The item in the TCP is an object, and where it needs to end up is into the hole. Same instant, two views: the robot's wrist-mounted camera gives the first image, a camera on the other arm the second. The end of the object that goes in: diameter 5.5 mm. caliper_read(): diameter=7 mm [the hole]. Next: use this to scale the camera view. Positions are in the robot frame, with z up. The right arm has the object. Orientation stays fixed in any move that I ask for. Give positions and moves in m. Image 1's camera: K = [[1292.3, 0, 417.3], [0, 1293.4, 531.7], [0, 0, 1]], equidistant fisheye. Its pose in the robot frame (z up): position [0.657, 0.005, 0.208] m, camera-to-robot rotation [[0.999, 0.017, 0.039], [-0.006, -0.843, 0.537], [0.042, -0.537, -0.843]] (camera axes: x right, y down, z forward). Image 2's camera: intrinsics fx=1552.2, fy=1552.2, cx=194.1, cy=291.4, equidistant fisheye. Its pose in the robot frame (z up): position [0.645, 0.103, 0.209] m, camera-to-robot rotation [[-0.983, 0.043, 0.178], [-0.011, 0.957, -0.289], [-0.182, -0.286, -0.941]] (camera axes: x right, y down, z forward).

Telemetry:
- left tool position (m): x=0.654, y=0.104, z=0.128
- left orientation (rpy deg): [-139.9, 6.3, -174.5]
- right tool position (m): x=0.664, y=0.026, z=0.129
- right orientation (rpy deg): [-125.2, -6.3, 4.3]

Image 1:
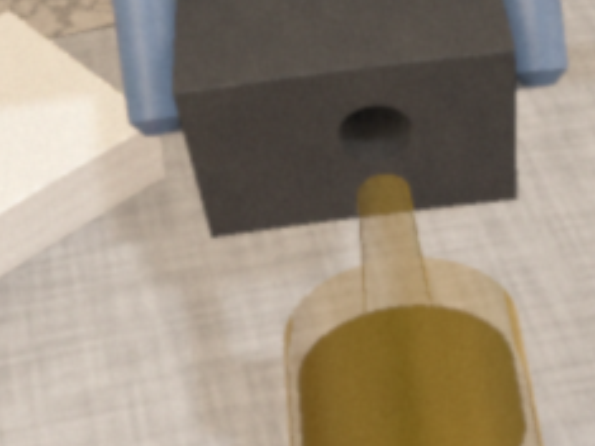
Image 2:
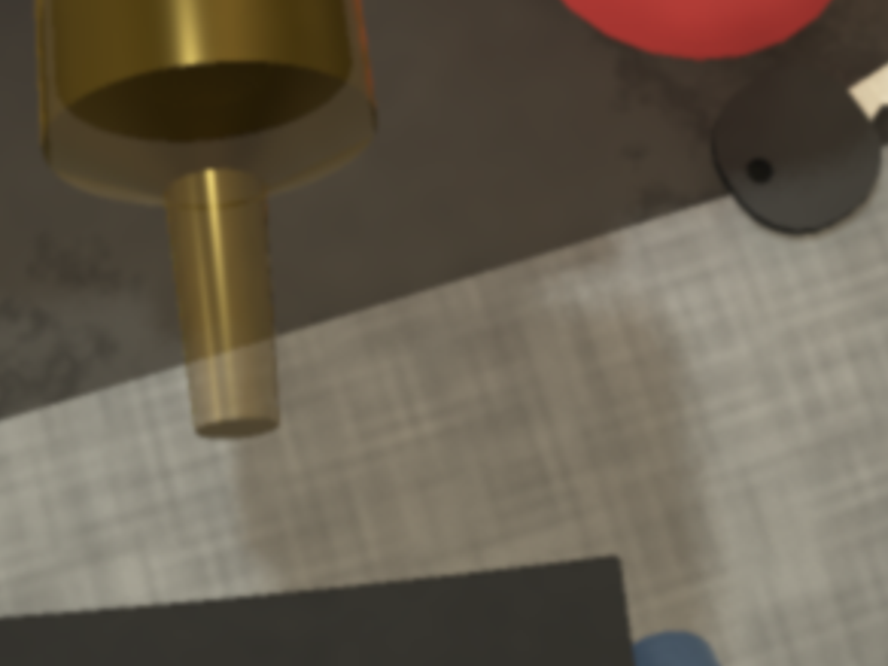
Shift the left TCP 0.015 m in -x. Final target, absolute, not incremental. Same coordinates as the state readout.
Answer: x=0.639, y=0.104, z=0.128
